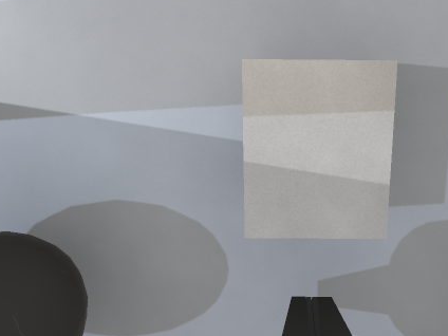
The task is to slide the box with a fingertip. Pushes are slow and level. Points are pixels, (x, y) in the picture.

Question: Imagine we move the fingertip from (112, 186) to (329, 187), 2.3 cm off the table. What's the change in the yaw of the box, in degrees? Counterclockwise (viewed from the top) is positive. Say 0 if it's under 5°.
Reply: 28
